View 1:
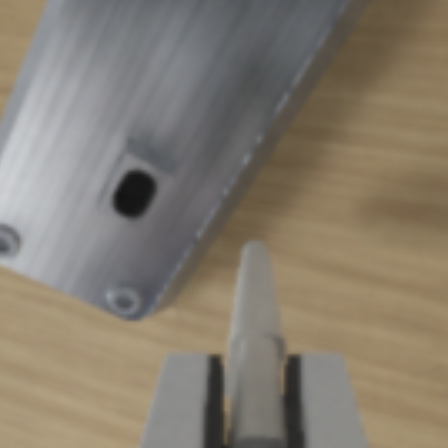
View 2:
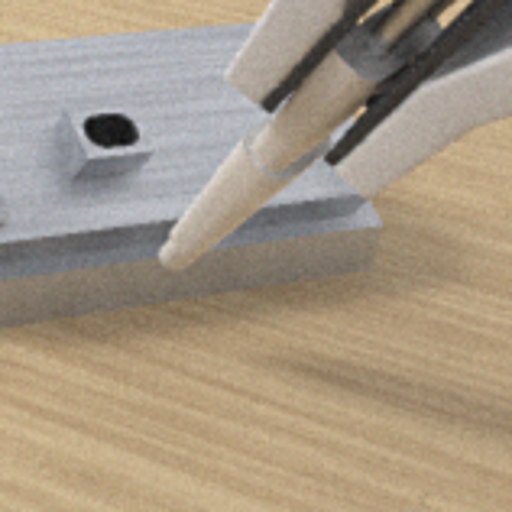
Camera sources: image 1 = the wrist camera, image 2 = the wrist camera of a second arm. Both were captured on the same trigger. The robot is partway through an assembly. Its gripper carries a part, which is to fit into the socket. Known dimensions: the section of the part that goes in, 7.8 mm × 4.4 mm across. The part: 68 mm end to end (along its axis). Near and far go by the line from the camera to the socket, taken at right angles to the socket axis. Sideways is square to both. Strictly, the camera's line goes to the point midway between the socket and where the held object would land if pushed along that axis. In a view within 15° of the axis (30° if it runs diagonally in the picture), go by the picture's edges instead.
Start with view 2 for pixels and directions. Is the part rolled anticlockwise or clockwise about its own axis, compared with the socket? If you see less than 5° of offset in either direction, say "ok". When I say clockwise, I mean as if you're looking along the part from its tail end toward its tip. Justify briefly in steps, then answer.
Across its tip, its midline runs from (168, 242) to (188, 264)
Matched to the socket, that would run from (172, 241) to (184, 266)
So it's rolled about 22° anticlockwise
So: Anticlockwise
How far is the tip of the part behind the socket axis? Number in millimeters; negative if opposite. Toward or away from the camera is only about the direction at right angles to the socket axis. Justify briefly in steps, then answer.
View 2: tip at (178, 253), socket at (111, 130)
View 1: tip at (253, 258), socket at (134, 194)
Let g be the gap along the axis, d the offset away from view 2's camera, and s the offset to the right in view 2
s ≈ 20.0 mm
In view 2 it looks -8.4 mm out along the axis: 0.71 g + 0.71 d - 0.04 s = -8.4
In view 1 it looks 5.4 mm out along the axis: 0.5 g - 0.82 d - 0.27 s = 5.4
Solving: g = 1.5 mm, d = -12.2 mm
So: -12.2
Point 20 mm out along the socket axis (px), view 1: (120, 260)
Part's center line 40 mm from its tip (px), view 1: (253, 413)
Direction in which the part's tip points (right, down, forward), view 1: [0.00, -0.70, 0.71]
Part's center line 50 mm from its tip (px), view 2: (373, 54)
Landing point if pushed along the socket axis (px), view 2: (173, 258)
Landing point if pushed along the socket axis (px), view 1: (253, 253)
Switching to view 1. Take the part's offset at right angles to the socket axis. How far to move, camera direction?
8.8 mm toward the camera.
